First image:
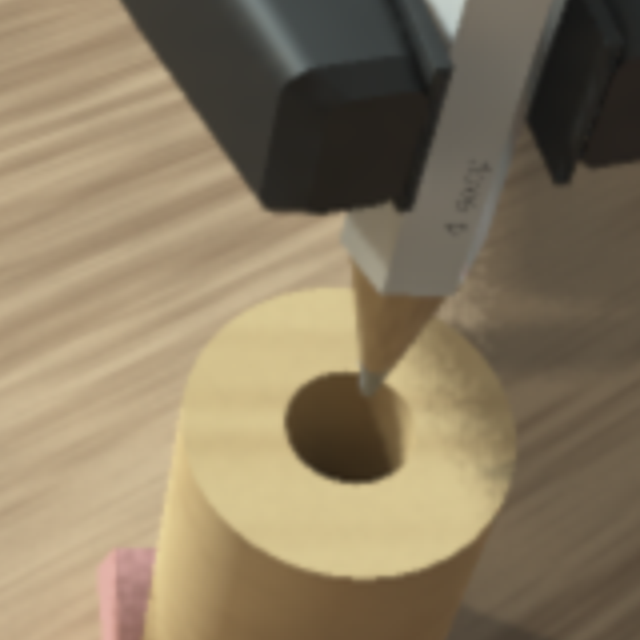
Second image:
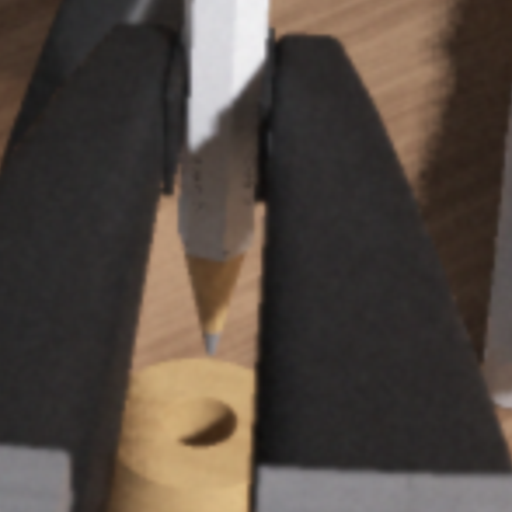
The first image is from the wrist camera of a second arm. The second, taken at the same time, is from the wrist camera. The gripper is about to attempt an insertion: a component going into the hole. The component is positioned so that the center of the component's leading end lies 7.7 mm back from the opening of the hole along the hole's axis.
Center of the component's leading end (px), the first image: [368, 391]
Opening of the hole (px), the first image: [350, 427]
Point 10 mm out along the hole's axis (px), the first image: [376, 335]
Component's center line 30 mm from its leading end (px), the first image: [469, 46]
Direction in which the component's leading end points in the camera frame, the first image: [-0.18, 0.54, 0.82]
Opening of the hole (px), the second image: [199, 421]
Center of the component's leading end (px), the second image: [210, 353]
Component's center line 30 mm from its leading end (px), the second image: [221, 101]
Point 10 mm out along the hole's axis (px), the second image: [201, 348]
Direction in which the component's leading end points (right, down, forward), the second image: [-0.07, 0.93, 0.37]
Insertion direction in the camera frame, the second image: [-0.07, 0.93, 0.37]
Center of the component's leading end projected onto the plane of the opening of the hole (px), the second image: [208, 408]
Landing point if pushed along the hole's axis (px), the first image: [348, 459]
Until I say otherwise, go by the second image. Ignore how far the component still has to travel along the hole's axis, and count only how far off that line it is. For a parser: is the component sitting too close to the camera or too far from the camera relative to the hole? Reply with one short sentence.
It is too far from the camera.
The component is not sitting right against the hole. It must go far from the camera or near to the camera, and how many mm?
Near to the camera, by 2 mm.
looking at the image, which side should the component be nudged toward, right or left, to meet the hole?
left
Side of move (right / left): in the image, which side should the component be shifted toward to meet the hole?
Left
